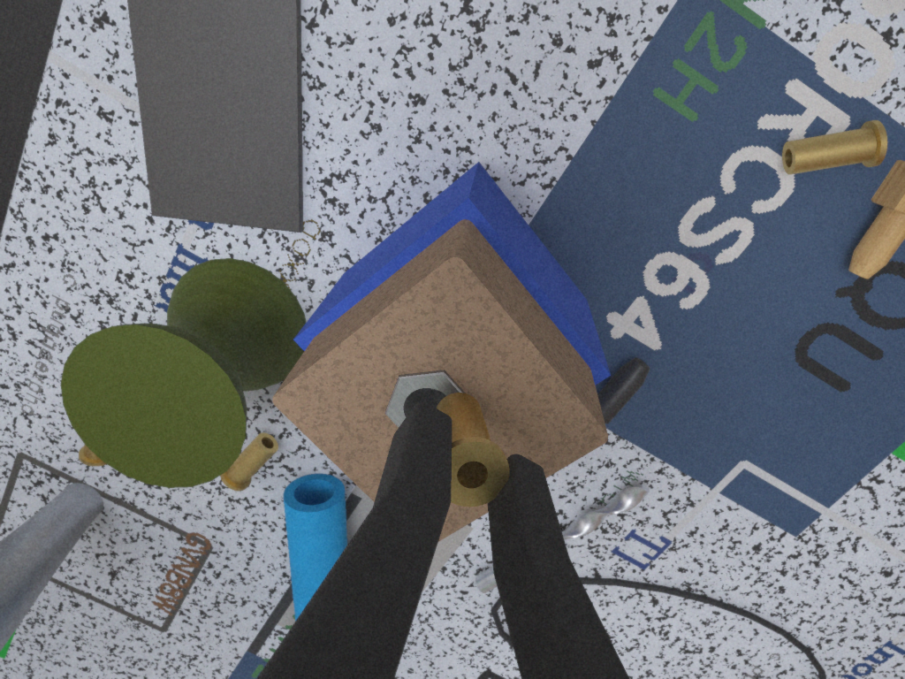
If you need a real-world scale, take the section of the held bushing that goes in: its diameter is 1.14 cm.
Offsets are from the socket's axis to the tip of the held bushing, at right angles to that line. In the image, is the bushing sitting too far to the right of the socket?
Yes

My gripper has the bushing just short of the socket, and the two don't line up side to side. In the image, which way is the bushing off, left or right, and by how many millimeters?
Right, 7.6 mm

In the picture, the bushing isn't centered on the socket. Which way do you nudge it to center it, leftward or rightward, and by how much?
Leftward, 7.6 mm

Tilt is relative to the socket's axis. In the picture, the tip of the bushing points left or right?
left

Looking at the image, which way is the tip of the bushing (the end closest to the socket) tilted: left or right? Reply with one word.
left

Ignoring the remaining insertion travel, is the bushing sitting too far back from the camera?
No.

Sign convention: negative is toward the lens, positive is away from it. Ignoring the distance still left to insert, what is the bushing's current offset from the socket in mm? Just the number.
-3.6

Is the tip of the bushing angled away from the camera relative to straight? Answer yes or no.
yes

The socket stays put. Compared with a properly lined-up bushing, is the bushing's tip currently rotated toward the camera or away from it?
The tip is rotated 6.4° away from the camera.

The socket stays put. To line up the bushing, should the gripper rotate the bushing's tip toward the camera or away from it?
Rotate the tip 6.4° toward the camera.
